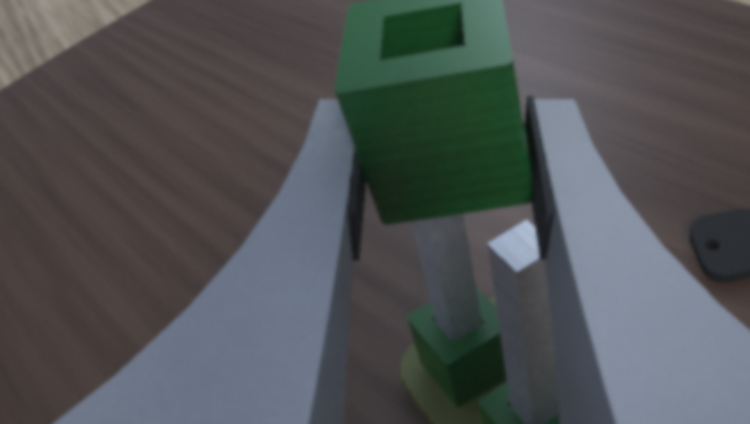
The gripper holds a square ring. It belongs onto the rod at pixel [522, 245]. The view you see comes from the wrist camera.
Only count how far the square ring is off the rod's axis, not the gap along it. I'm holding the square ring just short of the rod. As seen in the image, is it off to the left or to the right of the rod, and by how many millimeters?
To the left, 7.2 mm
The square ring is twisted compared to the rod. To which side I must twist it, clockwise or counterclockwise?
Counterclockwise
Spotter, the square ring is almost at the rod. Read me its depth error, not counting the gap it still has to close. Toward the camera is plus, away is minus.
+9.7 mm
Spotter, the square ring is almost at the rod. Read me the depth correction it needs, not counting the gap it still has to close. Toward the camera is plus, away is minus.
-9.7 mm
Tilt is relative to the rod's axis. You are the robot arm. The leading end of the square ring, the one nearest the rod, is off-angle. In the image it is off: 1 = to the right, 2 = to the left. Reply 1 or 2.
1
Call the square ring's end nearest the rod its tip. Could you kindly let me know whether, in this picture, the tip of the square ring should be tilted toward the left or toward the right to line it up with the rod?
The tip should be tilted toward the left.
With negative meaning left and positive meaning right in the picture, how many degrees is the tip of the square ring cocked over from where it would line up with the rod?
3°
